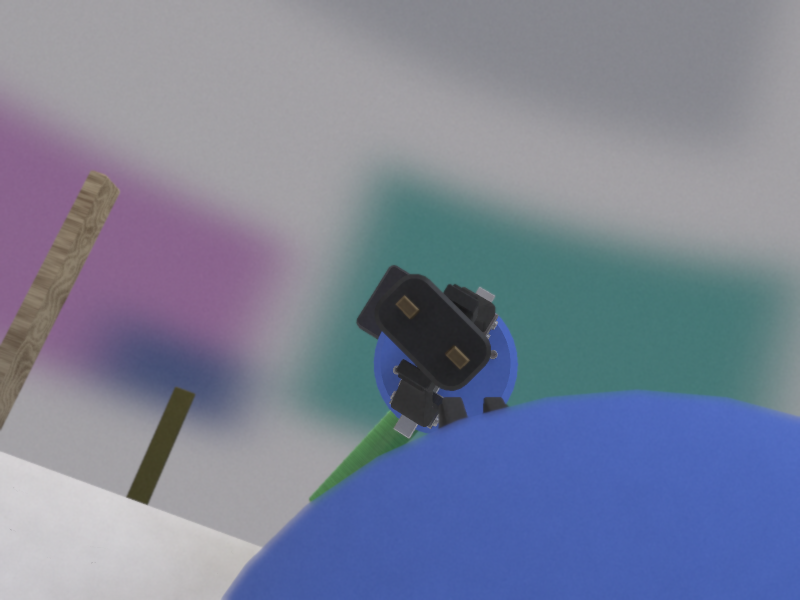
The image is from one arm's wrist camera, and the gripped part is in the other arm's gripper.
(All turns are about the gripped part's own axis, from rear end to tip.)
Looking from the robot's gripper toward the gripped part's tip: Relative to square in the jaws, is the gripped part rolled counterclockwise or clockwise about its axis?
Counterclockwise
